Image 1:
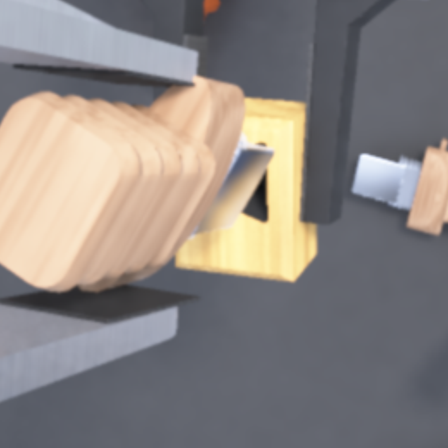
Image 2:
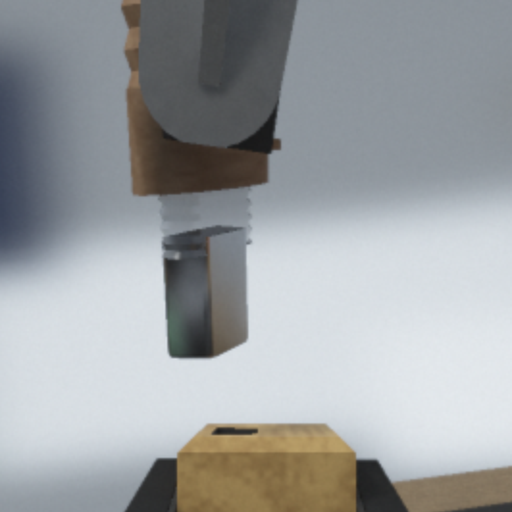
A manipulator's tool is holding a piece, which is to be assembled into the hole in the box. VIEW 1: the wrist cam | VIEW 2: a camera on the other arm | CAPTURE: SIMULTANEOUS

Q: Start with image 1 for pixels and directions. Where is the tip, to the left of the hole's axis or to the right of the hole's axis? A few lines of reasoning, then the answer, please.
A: Tip at (239, 180), hole at (250, 181)
Gap along the axis ≈ 15.5 mm
Pushed straight in, it lands at (266, 159)
Its miss has a component of 16.8 px to the right
Scale that way ≈ 4.17 px/mm
Offset = 16.8 / 4.17 = 4.0 mm
Answer: right
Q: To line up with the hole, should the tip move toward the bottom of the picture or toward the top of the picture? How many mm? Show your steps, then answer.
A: Tip at (239, 180), hole at (250, 181)
Gap along the axis ≈ 15.5 mm
Pushed straight in, it lands at (266, 159)
Its miss has a component of 23.2 px toward the top of the picture
Scale that way ≈ 4.23 px/mm
Offset = 23.2 / 4.23 = 5.5 mm
Answer: down, 5.5 mm
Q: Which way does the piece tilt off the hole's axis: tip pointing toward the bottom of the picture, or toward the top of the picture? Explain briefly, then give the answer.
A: Tip at (239, 180)
50 mm back along its center line: (120, 187)
If it were straight, that would be at (114, 276)
The difference has a component of 85.5 px toward the top of the picture
At about 6.19 px/mm, that's 85.5 / 6.19 = 13.8 mm
Its rear end leans asin(13.8 / 50) = 16° that way, so its tip points toward the bottom of the picture
Answer: down
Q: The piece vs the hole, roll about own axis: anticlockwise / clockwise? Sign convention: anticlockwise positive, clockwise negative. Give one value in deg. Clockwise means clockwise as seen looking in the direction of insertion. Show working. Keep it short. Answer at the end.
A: Across its tip, its midline runs from (219, 215) to (260, 144)
Matched to the hole, that would run from (236, 222) to (243, 138)
So it's rolled about 26° clockwise
Answer: -26
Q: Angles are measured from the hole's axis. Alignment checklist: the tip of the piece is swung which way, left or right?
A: left
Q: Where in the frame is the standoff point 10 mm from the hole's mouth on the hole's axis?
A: (233, 195)
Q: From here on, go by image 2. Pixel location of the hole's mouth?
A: (235, 431)
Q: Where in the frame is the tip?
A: (213, 347)
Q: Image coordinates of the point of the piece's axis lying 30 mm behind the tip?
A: (206, 176)
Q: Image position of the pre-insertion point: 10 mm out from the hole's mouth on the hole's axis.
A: (235, 377)
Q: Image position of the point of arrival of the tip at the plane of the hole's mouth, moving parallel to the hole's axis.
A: (213, 433)
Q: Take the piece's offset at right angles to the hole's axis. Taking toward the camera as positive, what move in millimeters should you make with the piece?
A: -5.4 mm
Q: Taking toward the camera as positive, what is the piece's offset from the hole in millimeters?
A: 5.4 mm
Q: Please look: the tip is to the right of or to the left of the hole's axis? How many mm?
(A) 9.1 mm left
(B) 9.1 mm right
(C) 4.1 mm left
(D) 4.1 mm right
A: C
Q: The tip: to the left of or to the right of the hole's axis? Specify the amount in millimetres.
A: left, 4.1 mm
